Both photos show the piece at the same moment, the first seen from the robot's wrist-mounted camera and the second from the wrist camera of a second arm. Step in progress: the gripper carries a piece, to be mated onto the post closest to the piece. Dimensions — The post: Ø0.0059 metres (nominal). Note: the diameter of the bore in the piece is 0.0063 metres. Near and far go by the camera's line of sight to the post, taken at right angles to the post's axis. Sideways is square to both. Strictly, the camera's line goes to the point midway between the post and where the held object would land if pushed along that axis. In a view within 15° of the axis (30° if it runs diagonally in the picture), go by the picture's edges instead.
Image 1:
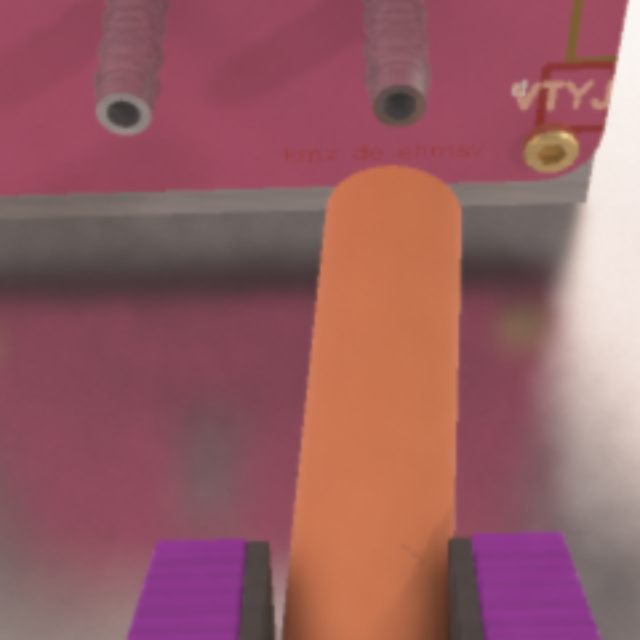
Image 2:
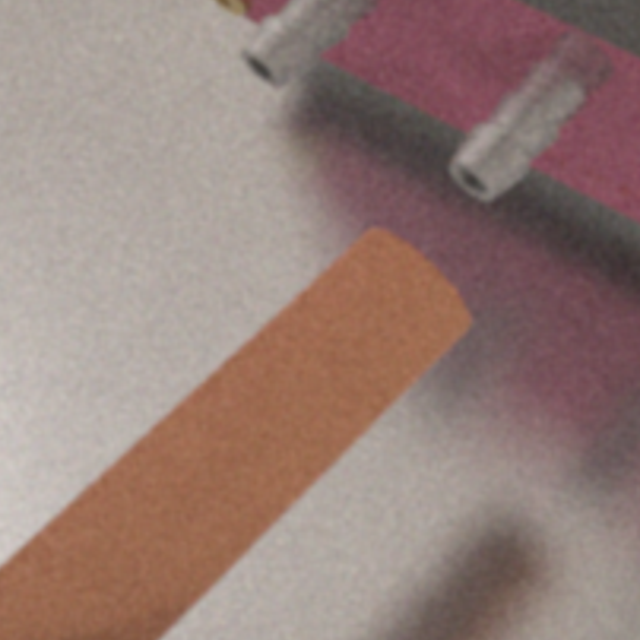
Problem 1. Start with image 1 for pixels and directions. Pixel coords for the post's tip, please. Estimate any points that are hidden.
[399, 106]

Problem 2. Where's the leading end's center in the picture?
[393, 213]

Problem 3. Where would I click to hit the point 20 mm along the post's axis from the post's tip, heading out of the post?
[409, 283]

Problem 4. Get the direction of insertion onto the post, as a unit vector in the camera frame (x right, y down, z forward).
[-0.01, -0.83, 0.56]

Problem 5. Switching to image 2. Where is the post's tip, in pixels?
[472, 181]

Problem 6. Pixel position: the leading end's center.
[420, 277]

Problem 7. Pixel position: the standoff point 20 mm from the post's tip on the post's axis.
[298, 370]

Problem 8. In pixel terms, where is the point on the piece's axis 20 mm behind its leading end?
[225, 464]

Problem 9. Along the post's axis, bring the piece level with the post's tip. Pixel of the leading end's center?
[477, 214]

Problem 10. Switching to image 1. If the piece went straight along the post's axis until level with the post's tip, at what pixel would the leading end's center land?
[390, 154]

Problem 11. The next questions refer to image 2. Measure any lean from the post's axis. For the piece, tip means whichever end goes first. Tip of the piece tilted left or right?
Right

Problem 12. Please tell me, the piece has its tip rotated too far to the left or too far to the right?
Too far to the right.

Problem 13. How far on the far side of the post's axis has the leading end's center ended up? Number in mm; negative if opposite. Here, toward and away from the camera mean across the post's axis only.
5.0

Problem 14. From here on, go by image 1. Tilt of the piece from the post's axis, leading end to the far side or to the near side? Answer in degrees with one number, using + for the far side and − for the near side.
0
